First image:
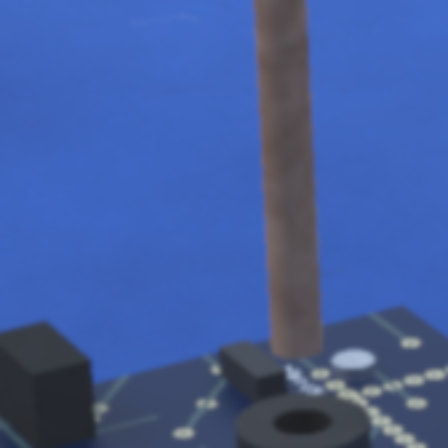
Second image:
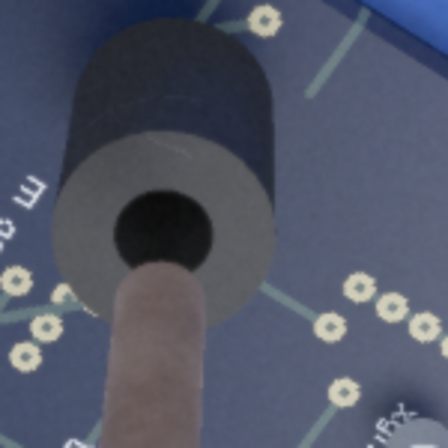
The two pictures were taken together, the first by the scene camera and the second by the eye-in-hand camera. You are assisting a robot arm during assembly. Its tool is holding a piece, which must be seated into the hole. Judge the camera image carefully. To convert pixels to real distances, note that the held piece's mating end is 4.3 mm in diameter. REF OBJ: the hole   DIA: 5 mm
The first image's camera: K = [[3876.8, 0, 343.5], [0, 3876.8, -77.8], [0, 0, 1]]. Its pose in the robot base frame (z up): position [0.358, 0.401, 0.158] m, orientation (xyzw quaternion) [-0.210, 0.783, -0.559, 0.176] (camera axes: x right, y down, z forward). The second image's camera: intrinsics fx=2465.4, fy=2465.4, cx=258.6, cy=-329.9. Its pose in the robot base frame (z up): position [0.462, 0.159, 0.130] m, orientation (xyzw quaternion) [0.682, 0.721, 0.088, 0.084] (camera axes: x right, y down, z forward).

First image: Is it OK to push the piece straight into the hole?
Yes. It's lined up and straight, so guide it straight in.
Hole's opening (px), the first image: (302, 422)
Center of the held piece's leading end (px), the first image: (297, 348)
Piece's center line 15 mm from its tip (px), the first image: (289, 179)
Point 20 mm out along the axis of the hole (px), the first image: (291, 198)
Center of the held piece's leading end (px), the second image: (160, 303)
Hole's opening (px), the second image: (163, 235)
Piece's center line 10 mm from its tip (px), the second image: (151, 415)
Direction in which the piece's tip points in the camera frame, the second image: [0.00, -0.24, 0.97]
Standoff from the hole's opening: 6.7 mm
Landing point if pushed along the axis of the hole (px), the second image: (165, 237)
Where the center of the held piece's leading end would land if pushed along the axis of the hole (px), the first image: (300, 422)

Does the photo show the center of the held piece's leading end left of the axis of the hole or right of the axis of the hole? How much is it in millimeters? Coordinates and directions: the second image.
0.1 mm right
